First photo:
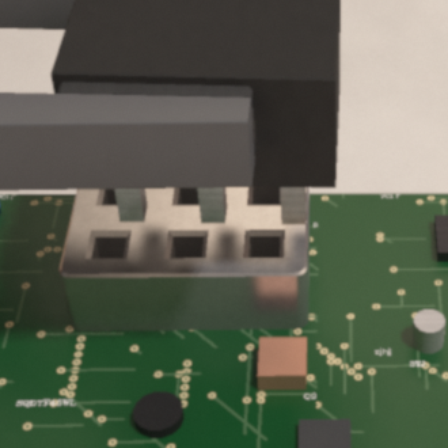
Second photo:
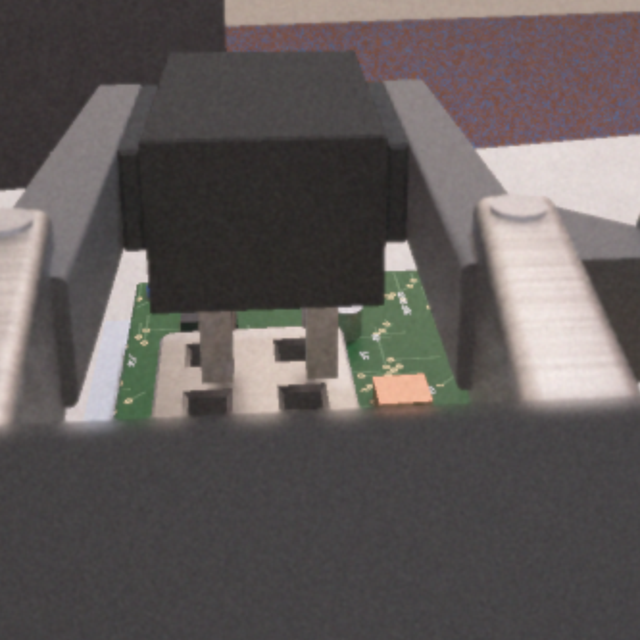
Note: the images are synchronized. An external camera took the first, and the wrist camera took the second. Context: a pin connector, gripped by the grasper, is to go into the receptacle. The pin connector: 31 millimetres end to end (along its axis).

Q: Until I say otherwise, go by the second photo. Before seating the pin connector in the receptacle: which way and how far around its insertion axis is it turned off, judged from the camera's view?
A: clockwise 2°

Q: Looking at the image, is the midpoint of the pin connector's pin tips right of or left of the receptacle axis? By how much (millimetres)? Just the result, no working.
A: right, 2 mm

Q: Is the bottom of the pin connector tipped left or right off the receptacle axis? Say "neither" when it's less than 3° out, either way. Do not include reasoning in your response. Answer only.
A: neither

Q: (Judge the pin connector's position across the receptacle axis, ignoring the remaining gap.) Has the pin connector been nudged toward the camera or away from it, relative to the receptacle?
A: Away from it

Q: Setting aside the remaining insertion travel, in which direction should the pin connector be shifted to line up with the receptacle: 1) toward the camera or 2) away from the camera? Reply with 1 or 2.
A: 1
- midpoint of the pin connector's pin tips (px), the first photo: (218, 188)
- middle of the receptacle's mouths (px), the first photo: (190, 217)
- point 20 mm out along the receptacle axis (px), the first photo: (179, 119)
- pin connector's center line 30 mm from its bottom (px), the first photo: (204, 27)
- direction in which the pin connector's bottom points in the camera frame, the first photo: [-0.06, 0.74, 0.67]
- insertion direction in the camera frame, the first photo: [-0.06, 0.74, 0.67]
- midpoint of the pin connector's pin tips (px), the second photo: (268, 323)
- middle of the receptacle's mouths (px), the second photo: (255, 400)
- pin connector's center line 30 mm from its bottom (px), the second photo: (263, 96)
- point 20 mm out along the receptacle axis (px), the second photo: (251, 255)
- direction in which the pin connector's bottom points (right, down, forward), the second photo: [-0.01, 0.94, 0.34]
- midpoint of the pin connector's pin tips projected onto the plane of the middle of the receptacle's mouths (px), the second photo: (270, 378)
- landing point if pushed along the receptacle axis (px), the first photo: (221, 226)
